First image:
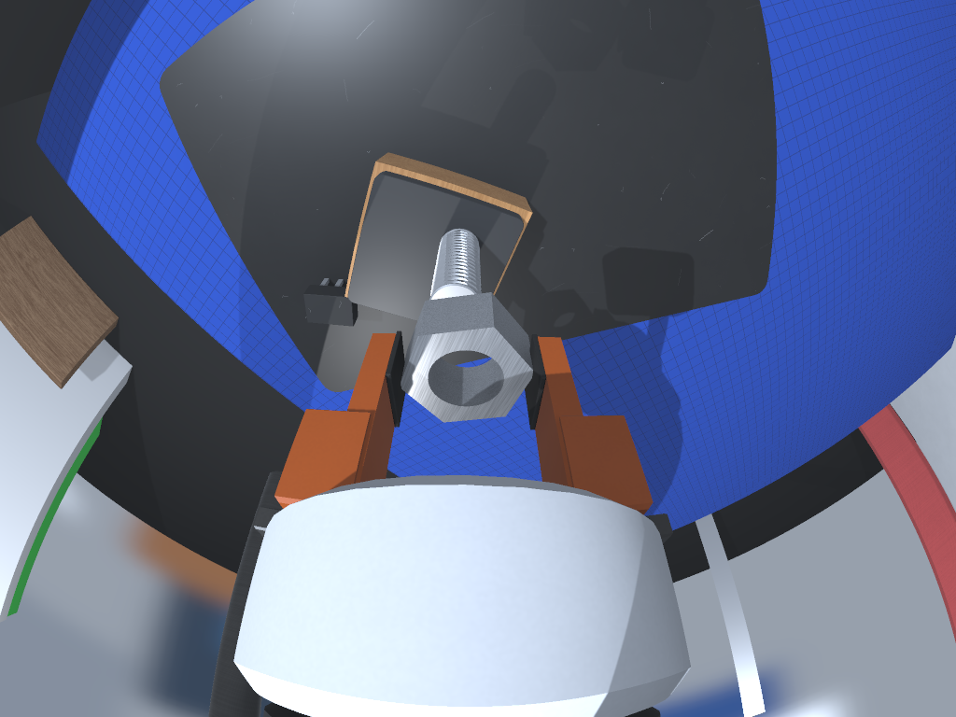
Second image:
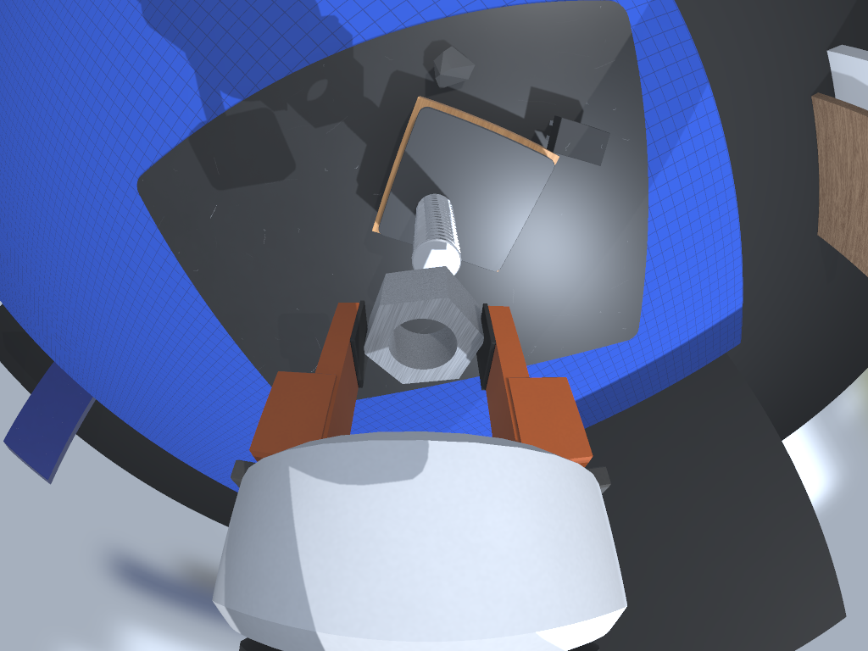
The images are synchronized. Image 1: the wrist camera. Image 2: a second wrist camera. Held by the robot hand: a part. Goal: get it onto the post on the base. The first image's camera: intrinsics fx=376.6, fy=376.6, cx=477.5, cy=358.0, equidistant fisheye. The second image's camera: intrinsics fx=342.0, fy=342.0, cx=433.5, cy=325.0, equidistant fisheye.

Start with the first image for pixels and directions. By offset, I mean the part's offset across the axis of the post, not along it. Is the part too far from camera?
No

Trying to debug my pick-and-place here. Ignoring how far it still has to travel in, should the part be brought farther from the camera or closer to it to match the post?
Farther

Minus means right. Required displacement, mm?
5.3 mm
